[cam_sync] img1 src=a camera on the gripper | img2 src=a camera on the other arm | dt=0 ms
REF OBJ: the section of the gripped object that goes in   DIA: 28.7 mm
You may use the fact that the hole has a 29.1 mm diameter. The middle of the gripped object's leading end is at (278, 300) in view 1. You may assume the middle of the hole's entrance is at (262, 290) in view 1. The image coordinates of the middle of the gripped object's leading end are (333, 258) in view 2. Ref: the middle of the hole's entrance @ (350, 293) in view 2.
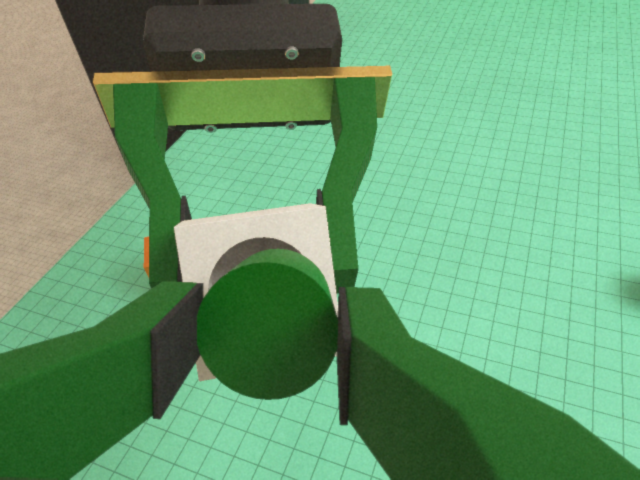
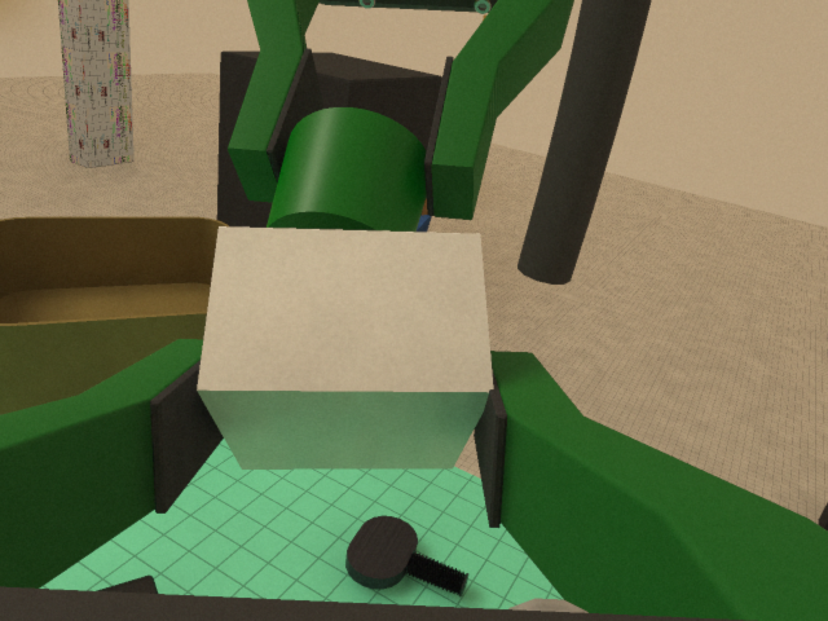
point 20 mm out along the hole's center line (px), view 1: (268, 307)
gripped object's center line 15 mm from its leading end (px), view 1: (271, 318)
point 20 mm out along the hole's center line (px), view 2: (352, 203)
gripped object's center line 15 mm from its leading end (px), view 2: (350, 197)
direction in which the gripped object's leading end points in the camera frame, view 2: [-0.16, 0.85, -0.51]
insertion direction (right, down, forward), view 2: [0.02, 0.89, -0.46]
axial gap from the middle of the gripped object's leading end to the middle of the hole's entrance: 0.83 cm
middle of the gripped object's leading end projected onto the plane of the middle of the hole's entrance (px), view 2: (332, 296)
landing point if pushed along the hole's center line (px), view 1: (275, 293)

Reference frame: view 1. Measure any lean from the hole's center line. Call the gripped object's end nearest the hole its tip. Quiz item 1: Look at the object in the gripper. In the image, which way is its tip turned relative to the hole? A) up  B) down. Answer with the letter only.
A

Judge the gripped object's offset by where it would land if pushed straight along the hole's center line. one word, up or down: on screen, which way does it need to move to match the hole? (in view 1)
up

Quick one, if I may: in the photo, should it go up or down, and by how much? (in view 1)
Up, 1.0 mm

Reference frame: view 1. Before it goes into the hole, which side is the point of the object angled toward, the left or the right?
It's angled toward the right.

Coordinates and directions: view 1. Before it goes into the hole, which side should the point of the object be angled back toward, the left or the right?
It should be angled back toward the left.

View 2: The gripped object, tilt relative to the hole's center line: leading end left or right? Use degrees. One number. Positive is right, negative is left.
-11.1

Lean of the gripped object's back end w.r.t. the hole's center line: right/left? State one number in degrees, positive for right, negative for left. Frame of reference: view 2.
11.1
